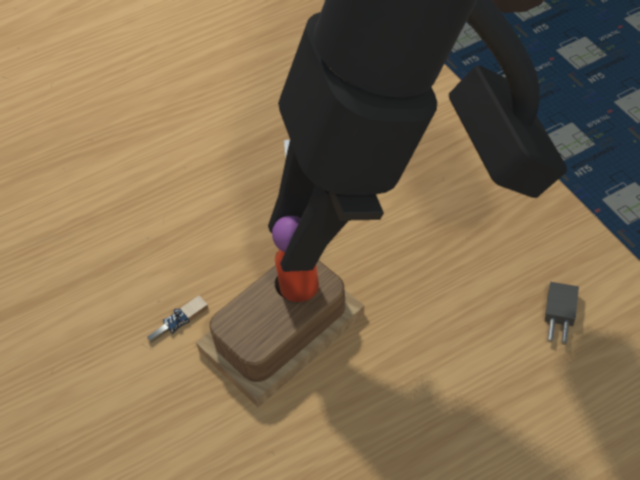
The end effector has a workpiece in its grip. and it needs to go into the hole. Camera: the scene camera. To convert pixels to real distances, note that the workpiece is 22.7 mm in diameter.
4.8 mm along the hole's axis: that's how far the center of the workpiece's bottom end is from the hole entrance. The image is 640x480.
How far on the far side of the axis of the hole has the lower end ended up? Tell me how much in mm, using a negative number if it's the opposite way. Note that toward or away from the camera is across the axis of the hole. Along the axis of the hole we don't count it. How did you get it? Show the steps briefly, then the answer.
Lower end at (299, 286), hole at (295, 282)
Gap along the axis ≈ 4.8 mm
Pushed straight in, it lands at (300, 291)
Its miss has a component of 9.0 px to the near side
Scale that way ≈ 1.42 px/mm
Offset = 9.0 / 1.42 = 6.3 mm
Answer: -6.3

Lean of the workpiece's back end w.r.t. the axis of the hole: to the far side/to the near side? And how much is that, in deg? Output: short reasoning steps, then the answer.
Lower end at (299, 286)
50 mm back along its center line: (290, 230)
If it were straight, that would be at (292, 234)
The difference has a component of 3.6 px to the far side
At about 1.48 px/mm, that's 3.6 / 1.48 = 2.4 mm
Its back end leans asin(2.4 / 50) = 3° that way, so its lower end points to the near side
Answer: far side, 3 degrees

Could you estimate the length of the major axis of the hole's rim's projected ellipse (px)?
42 px

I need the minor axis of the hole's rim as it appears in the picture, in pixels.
34 px

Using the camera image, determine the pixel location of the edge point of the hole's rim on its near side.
(297, 300)
